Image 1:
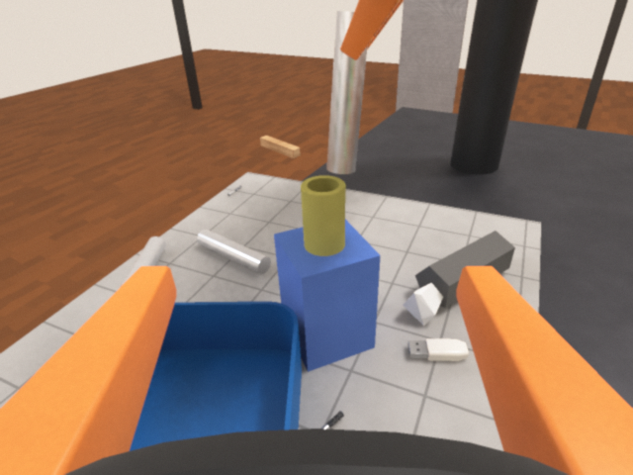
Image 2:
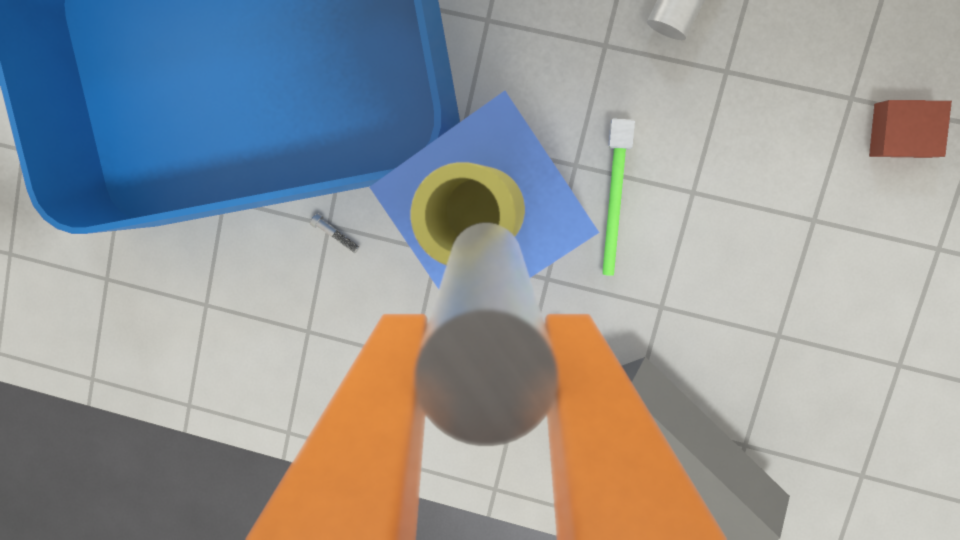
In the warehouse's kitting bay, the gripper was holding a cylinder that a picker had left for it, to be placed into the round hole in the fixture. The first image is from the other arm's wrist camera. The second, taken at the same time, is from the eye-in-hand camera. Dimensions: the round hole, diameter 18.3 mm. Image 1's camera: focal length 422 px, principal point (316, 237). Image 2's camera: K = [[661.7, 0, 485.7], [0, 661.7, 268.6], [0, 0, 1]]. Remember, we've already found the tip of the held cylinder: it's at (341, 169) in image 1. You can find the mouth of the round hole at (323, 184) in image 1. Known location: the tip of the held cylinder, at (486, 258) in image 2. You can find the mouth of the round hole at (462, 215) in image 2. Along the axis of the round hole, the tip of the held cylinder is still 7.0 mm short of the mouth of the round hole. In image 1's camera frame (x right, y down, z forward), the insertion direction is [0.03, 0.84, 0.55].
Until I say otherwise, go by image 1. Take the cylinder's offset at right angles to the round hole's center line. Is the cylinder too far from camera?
Yes
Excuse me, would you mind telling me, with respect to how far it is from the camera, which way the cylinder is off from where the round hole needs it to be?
Too far from the camera
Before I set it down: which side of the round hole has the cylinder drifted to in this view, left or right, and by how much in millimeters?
Right, 10 millimeters
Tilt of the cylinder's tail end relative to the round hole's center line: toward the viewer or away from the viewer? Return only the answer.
Away
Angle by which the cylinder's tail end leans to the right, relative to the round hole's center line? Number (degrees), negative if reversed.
5
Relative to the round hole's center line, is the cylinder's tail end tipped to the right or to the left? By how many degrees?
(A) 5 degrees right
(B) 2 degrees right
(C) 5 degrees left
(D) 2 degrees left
A
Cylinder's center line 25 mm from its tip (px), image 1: (344, 124)
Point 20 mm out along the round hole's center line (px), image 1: (322, 151)
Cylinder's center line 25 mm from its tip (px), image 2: (486, 280)
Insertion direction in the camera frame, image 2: [0.11, -0.13, 0.99]
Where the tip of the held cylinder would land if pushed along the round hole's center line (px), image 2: (489, 254)
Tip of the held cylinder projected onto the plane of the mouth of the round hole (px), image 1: (341, 180)
